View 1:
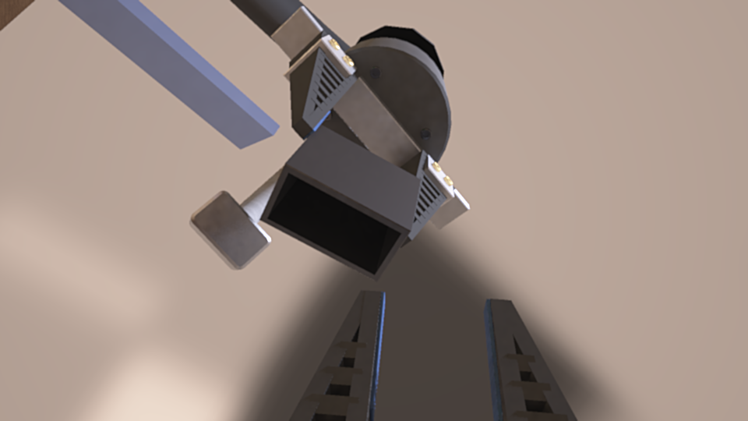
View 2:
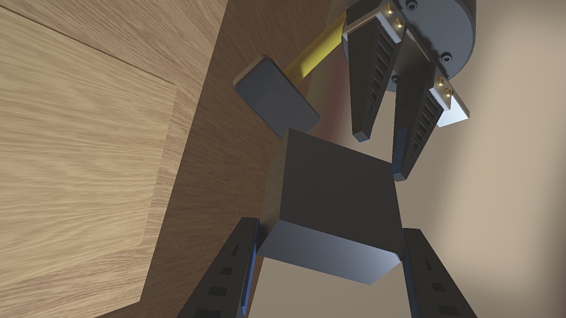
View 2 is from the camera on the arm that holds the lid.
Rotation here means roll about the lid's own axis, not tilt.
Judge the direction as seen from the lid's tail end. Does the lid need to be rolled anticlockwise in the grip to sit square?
Yes
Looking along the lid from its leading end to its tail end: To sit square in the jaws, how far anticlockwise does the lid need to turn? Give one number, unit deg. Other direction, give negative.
-21.8
